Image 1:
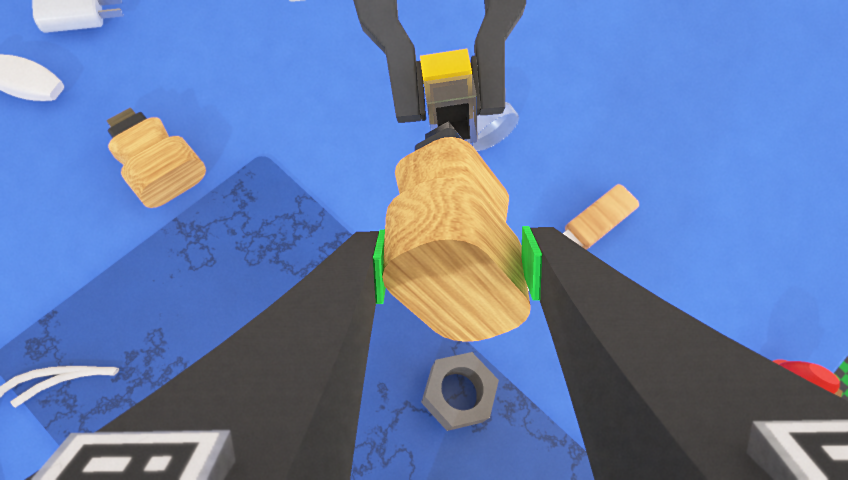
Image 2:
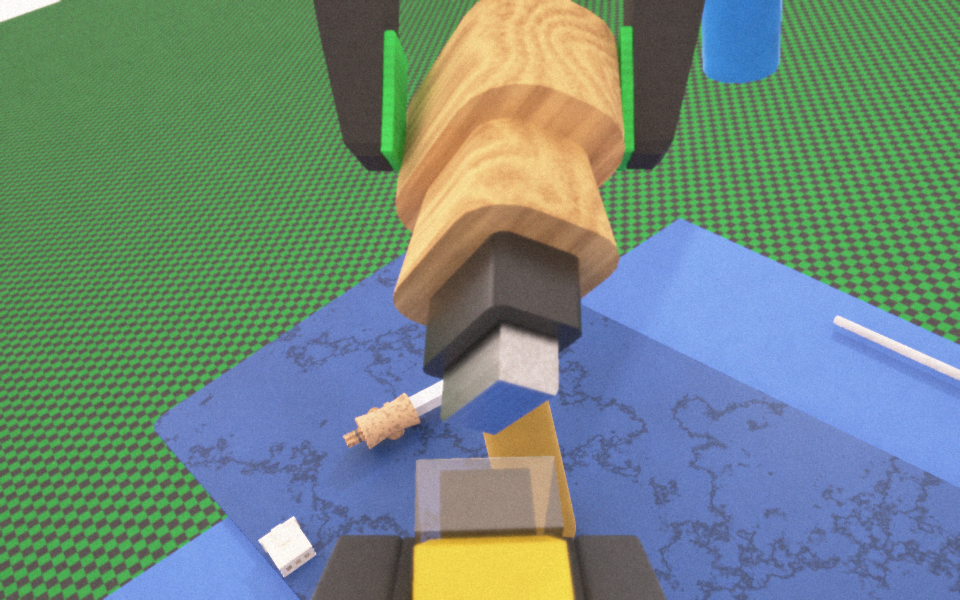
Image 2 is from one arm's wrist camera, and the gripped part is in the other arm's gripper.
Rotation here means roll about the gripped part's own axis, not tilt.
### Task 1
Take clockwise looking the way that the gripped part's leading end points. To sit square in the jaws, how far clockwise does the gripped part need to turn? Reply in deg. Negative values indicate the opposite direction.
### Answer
32

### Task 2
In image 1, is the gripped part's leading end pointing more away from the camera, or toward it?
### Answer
away
